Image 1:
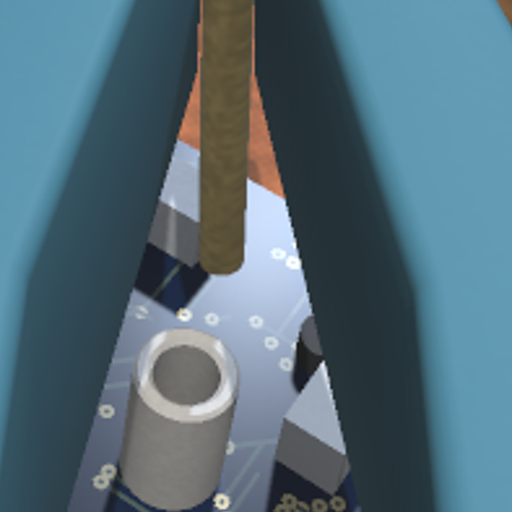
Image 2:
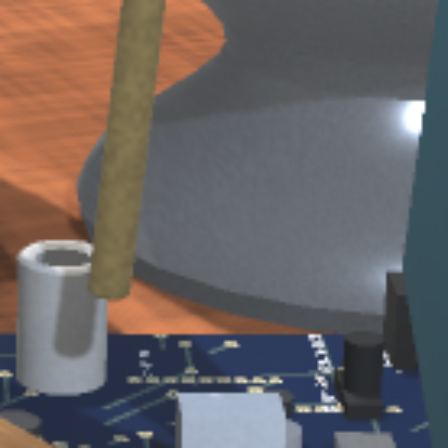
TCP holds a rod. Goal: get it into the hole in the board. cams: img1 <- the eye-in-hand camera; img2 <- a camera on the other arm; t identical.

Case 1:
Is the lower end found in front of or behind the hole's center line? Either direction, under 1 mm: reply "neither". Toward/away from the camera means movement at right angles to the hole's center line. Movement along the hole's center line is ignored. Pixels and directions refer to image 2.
in front
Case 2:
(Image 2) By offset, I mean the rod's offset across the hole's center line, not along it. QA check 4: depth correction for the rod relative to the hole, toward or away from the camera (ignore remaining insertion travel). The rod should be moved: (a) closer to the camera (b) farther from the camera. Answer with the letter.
b
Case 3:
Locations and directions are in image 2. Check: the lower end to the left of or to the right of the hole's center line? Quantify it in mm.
5 mm right
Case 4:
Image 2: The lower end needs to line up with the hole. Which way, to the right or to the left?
left
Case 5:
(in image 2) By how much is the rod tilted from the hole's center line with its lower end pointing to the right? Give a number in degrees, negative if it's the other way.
-5
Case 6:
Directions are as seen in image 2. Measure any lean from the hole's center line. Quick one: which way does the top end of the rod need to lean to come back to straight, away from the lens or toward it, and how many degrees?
Toward the lens, 3°
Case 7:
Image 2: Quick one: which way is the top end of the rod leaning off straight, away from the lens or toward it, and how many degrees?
Away from the lens, 3°
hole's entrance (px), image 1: (187, 371)
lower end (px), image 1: (221, 259)
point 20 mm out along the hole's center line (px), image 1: (213, 225)
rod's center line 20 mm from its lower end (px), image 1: (224, 113)
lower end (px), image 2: (108, 293)
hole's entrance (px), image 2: (63, 254)
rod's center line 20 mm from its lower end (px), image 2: (130, 110)
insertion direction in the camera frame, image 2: [0.00, 0.95, 0.31]
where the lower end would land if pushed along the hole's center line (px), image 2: (108, 297)
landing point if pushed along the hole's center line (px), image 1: (220, 261)
